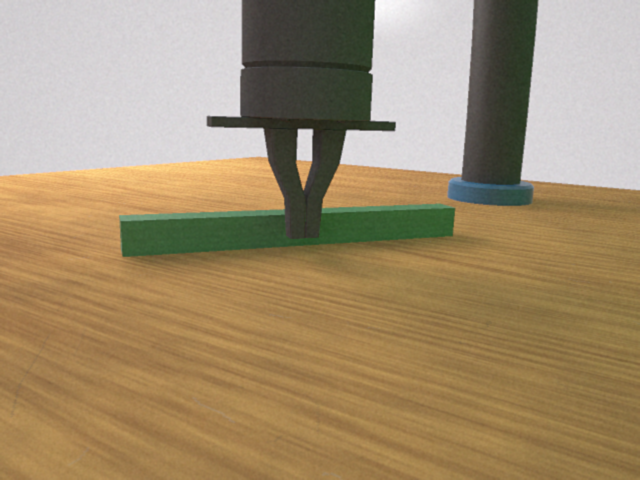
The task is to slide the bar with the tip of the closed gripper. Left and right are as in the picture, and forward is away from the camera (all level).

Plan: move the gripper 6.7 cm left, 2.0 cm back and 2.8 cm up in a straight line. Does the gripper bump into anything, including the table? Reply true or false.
false
